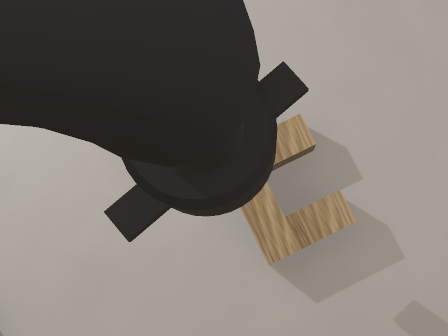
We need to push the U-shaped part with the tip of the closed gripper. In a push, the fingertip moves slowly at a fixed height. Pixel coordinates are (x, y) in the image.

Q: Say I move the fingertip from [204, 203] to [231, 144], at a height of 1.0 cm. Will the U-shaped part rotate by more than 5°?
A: Yes
